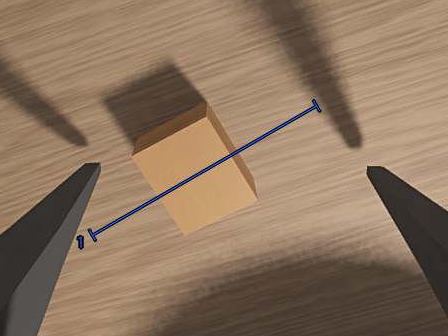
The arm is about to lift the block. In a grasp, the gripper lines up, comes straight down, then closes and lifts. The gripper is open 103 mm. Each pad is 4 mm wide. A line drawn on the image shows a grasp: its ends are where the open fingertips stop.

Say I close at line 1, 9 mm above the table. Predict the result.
It's held firmly, and lifts cleanly.
